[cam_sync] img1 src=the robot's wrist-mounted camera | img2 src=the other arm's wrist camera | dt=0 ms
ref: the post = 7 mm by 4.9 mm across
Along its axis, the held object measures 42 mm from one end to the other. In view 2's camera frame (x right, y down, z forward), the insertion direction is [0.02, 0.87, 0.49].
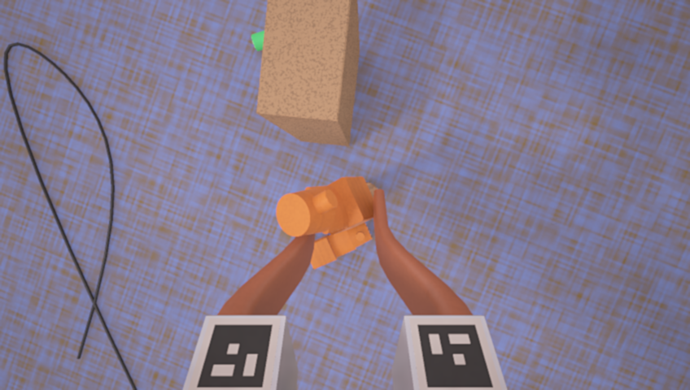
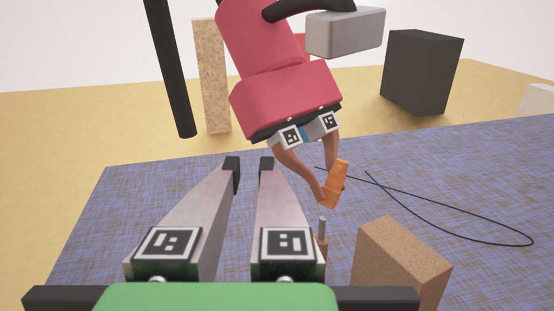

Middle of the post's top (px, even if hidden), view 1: (366, 200)
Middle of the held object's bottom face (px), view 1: (356, 202)
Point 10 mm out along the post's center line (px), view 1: (366, 201)
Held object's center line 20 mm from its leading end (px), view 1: (331, 207)
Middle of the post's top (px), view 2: (322, 217)
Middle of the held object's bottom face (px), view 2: (326, 204)
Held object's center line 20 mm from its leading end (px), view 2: (333, 184)
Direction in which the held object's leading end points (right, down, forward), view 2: [-0.29, 0.92, 0.25]
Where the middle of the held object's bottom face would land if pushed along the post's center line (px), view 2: (325, 215)
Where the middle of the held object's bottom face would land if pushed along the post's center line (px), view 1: (357, 200)
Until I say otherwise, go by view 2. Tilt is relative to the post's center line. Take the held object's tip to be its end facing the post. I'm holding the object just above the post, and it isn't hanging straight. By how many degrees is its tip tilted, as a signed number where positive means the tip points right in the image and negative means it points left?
-15°
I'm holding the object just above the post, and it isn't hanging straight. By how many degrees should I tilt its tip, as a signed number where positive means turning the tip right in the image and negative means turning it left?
15°
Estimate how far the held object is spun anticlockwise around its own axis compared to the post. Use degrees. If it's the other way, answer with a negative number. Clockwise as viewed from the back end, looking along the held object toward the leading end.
30
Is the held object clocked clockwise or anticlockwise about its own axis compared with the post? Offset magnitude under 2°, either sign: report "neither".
Anticlockwise
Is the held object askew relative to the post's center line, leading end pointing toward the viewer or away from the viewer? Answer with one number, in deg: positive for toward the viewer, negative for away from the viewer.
17
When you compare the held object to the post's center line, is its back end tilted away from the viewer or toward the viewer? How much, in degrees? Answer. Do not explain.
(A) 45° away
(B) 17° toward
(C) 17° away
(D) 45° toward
C
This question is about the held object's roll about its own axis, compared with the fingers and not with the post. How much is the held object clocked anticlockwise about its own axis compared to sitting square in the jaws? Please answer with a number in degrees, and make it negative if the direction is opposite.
27
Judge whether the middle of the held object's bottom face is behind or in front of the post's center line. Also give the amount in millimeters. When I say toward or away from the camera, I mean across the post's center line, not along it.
Behind, 2.7 mm
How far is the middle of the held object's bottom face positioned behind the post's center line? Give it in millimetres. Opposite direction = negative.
2.7
